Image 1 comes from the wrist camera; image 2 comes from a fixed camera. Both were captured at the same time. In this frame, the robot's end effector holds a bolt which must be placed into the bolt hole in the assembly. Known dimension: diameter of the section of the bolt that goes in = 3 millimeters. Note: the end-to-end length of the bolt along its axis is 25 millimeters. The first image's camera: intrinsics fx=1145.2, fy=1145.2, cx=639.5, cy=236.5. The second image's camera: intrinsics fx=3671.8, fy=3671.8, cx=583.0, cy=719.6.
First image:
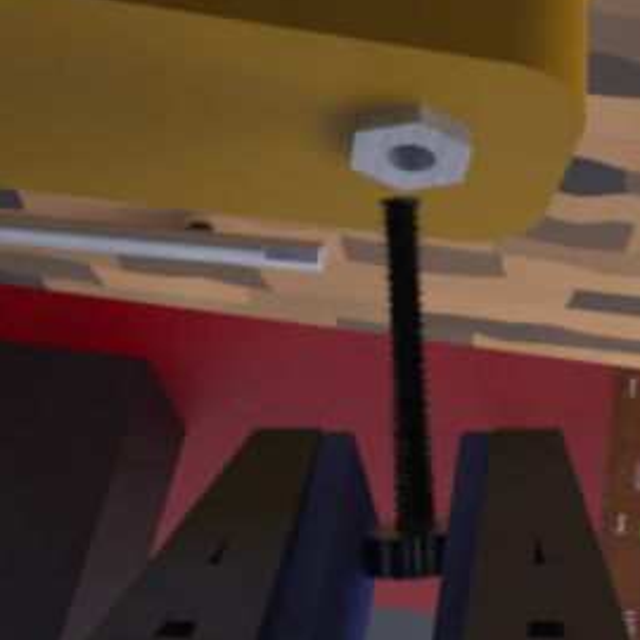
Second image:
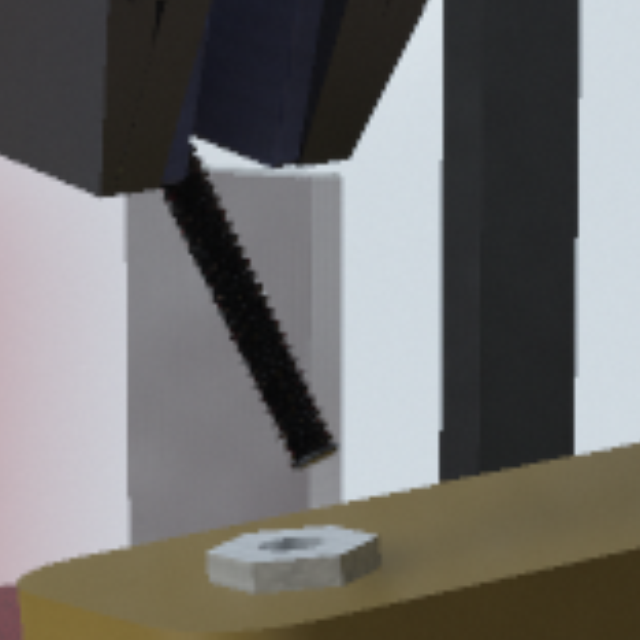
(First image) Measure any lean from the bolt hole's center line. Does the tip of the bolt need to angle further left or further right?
Further right
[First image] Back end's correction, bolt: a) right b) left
b
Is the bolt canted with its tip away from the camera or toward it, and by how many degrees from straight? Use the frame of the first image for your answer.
Tip toward the camera, 25°
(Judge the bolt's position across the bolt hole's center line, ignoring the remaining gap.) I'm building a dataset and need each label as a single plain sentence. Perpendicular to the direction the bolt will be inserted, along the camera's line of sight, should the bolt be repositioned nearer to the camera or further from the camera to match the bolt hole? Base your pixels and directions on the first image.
It should be repositioned further from the camera.
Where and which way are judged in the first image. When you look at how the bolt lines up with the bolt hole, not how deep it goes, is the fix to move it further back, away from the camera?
Yes
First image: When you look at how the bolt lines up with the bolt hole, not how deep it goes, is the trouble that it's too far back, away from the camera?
No
